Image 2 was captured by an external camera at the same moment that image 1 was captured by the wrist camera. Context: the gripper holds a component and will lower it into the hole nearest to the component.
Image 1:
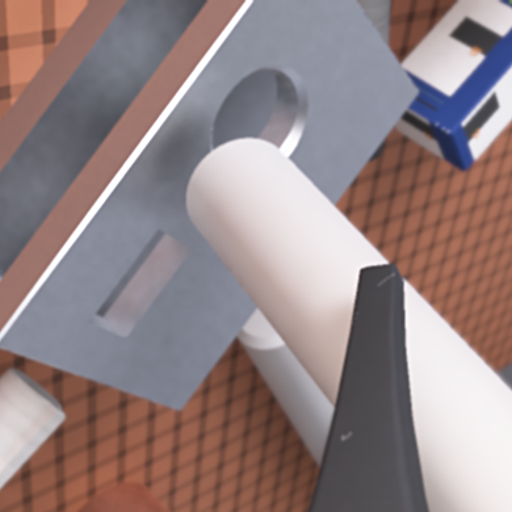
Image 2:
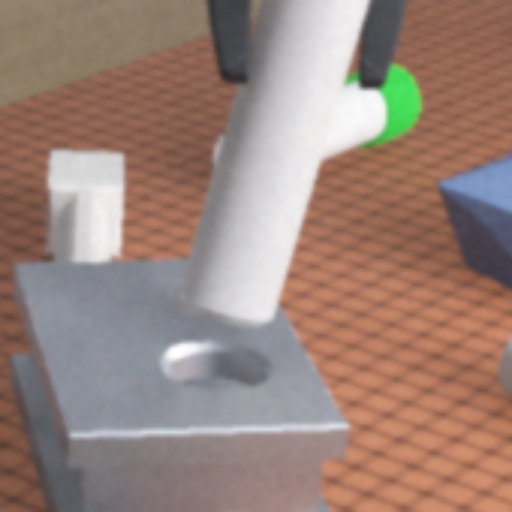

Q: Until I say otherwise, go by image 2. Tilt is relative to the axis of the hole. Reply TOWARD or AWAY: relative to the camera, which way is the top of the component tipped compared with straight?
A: AWAY
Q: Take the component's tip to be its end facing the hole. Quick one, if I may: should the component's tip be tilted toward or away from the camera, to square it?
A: Away
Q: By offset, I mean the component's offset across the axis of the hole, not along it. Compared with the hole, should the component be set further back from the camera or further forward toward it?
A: Further forward
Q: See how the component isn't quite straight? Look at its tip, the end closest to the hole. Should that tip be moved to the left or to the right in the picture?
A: Right
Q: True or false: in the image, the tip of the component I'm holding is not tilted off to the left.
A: False
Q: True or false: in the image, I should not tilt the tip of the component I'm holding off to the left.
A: True
